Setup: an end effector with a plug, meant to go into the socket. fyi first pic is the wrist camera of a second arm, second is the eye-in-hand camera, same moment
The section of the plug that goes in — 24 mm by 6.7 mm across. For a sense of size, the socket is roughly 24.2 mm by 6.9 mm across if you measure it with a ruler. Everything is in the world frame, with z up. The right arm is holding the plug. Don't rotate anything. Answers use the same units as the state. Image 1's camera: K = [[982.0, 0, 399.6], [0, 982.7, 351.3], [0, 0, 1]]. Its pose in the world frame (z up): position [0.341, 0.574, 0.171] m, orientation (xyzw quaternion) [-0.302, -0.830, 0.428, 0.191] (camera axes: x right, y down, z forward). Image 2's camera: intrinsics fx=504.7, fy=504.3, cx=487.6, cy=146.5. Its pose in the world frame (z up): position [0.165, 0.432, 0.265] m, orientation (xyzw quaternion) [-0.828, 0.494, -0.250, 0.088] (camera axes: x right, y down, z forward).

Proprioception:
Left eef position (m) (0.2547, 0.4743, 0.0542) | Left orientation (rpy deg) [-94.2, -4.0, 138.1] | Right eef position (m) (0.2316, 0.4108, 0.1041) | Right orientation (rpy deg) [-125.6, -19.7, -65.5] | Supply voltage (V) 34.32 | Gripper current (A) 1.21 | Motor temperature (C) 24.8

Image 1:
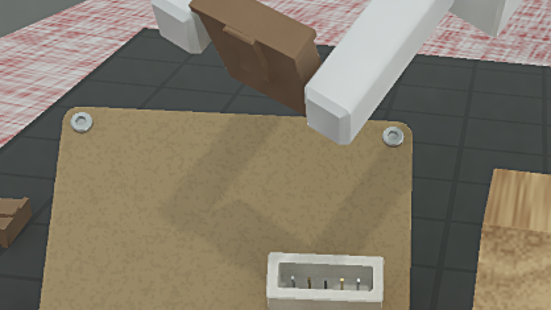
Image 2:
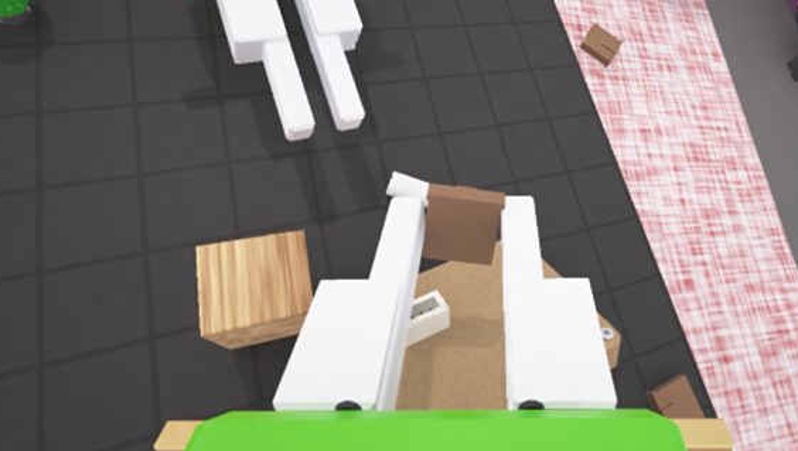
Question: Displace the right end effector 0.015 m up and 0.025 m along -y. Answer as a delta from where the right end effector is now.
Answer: (0.0000, -0.0250, 0.0150)
